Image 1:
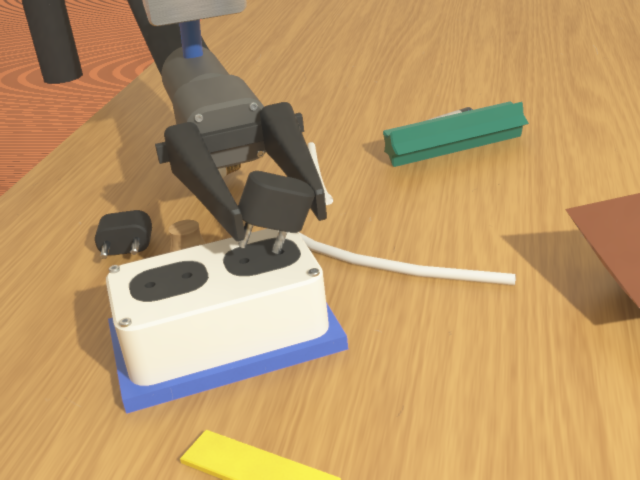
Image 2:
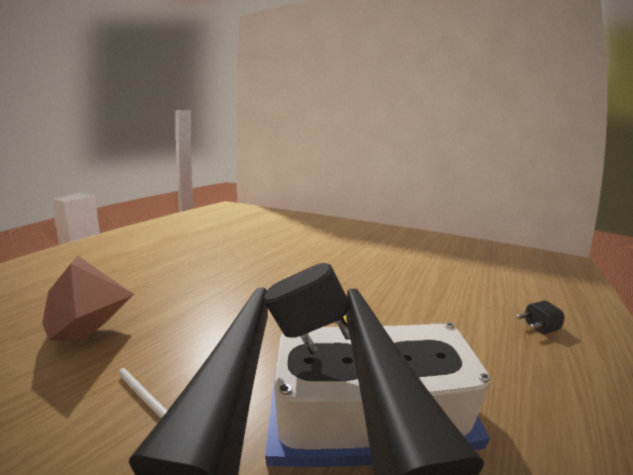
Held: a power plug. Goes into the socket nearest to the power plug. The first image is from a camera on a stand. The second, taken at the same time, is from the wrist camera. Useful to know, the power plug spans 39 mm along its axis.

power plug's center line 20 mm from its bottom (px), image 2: [314, 313]
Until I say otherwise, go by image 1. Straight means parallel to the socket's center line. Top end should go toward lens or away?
toward
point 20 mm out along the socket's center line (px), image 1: [256, 223]
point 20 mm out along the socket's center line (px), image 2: [329, 326]
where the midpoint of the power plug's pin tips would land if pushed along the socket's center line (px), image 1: [260, 260]
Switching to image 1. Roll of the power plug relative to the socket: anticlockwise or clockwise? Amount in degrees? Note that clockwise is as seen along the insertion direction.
0°
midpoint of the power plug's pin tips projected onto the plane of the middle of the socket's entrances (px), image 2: [331, 356]
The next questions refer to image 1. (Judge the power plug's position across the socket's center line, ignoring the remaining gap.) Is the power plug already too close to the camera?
Yes
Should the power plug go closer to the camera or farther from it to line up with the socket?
Farther
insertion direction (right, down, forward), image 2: [-0.02, 0.96, 0.28]
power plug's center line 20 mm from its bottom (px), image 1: [271, 215]
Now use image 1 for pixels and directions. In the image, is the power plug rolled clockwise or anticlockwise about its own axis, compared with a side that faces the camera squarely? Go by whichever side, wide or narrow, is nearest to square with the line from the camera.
anticlockwise
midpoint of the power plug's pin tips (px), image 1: [258, 249]
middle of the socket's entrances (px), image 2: [328, 360]
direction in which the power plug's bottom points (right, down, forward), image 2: [0.43, 0.87, 0.26]
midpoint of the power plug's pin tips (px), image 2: [331, 345]
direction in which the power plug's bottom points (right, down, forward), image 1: [-0.34, 0.87, 0.37]
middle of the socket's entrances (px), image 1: [261, 256]
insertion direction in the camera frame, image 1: [0.10, 0.85, 0.51]
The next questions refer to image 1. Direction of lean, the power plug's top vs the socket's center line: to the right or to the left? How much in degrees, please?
26° right
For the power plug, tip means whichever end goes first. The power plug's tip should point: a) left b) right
b
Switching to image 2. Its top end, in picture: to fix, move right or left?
right
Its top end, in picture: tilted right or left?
left
